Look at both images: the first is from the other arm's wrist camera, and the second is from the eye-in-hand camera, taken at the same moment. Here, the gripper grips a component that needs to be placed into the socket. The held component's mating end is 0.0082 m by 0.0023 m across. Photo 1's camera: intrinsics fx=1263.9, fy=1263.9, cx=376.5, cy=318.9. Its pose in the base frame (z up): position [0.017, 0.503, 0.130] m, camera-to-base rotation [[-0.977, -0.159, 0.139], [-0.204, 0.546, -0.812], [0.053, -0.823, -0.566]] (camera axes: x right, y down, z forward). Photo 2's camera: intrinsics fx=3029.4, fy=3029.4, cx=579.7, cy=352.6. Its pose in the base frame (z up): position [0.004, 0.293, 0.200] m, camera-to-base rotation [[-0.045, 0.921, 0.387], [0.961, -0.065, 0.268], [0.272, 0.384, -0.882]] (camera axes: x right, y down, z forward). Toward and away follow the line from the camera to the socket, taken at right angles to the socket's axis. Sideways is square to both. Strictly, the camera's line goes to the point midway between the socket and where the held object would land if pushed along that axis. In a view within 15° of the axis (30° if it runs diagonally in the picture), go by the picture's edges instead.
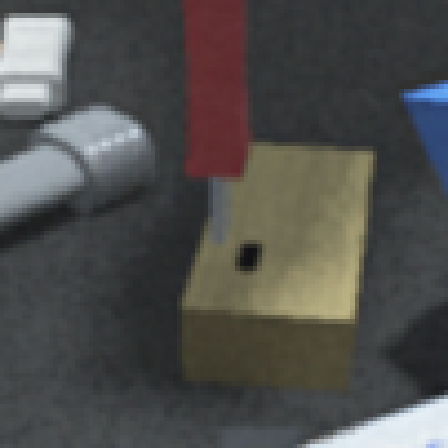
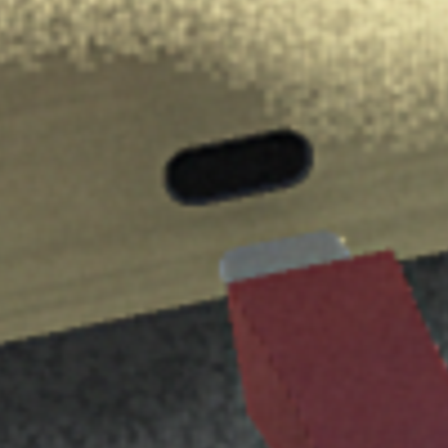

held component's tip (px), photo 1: (221, 233)
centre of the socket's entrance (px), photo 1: (248, 256)
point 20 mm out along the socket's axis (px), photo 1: (248, 151)
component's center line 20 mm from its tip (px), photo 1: (218, 125)
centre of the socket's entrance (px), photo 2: (239, 167)
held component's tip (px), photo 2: (280, 255)
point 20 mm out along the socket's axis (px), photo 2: (297, 278)
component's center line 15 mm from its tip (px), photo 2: (326, 343)
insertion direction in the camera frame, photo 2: [-0.27, -0.38, 0.88]
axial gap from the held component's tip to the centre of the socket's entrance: 0.49 cm
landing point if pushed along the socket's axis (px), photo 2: (266, 228)
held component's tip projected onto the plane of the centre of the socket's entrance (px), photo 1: (221, 258)

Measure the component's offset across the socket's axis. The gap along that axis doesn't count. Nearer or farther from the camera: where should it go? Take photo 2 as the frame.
nearer

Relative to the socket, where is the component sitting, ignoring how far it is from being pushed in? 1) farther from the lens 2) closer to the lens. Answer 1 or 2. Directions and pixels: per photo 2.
1

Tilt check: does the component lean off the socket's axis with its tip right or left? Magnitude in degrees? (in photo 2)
0.0°

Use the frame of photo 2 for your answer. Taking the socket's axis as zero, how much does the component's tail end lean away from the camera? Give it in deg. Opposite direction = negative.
0.0
